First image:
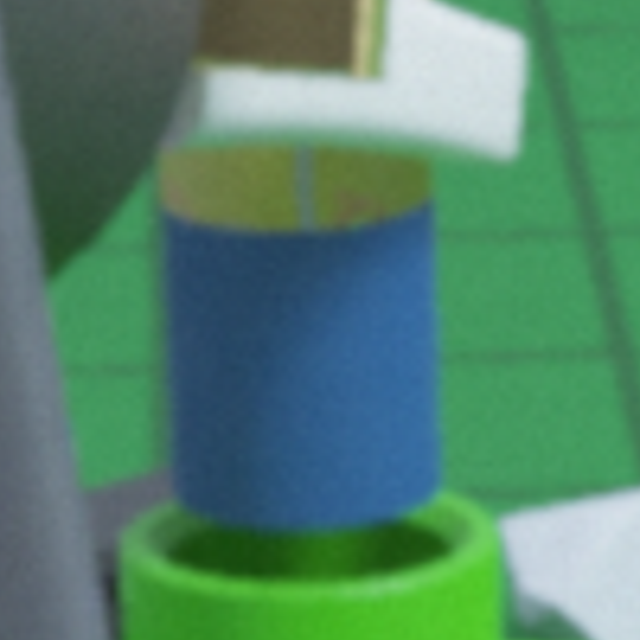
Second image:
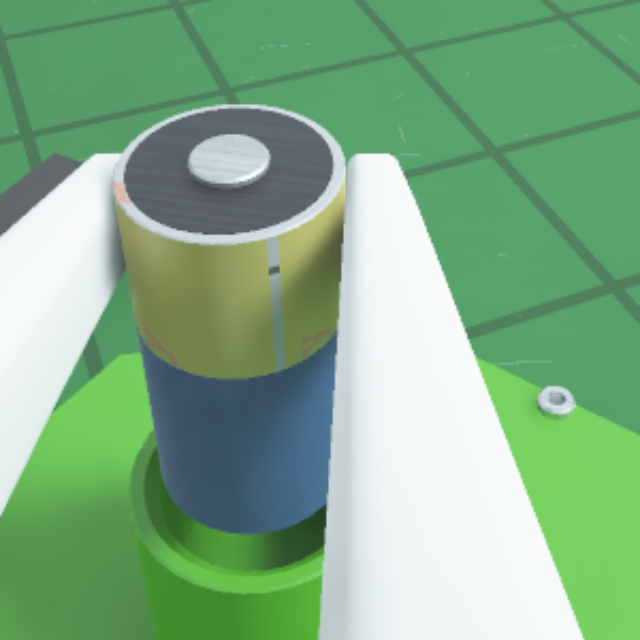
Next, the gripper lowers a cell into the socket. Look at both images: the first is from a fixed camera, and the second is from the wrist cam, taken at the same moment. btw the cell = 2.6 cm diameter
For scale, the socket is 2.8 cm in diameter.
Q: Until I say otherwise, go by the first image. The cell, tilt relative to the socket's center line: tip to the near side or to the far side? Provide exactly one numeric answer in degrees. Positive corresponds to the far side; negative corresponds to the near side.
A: 0.0
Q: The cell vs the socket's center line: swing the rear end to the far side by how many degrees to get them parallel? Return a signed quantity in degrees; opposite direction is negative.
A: 0.0
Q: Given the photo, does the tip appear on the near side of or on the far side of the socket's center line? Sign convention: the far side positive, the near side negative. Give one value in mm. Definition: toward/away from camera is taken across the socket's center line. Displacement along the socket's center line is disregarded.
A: -0.1
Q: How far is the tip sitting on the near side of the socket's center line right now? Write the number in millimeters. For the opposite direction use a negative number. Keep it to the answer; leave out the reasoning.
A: 0.1
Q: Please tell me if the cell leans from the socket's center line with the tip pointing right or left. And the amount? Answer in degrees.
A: 0.0°
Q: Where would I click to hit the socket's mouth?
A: (309, 534)
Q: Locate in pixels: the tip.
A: (306, 491)
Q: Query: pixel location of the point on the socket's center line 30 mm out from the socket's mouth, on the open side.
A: (299, 233)
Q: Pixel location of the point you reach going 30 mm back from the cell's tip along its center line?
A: (296, 189)
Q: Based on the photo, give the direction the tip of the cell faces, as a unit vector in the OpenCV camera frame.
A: [0.04, 0.97, 0.24]
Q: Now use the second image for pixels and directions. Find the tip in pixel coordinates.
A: (255, 453)
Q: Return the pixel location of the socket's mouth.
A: (258, 473)
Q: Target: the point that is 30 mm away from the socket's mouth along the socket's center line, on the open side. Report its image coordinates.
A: (244, 320)
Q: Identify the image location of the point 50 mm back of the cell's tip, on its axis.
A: (229, 165)
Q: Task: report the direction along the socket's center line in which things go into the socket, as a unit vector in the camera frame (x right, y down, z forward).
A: [0.00, 0.82, 0.58]
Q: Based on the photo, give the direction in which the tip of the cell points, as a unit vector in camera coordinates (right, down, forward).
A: [0.00, 0.82, 0.58]
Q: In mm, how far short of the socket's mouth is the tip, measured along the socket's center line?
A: 4.4 mm
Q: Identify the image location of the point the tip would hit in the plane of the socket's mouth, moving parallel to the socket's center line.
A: (257, 473)
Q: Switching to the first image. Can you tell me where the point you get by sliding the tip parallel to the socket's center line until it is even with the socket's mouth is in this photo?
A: (307, 534)
